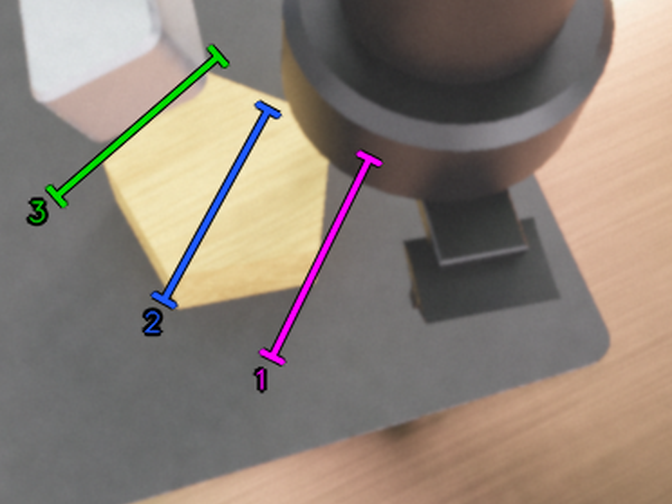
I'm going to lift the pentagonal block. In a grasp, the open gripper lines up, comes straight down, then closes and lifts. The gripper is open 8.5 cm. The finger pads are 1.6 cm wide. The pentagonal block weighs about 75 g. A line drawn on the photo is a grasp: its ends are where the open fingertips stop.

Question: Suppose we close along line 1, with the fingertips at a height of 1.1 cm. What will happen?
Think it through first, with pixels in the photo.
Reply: Open fingertips: (272, 356) and (369, 158)
Way in: clear.
The fingers overlap it by 1.8 cm from their tips.
They meet a corner or a slope.
That's too steep for friction to hold.
Answer: It slips out as the fingers close.
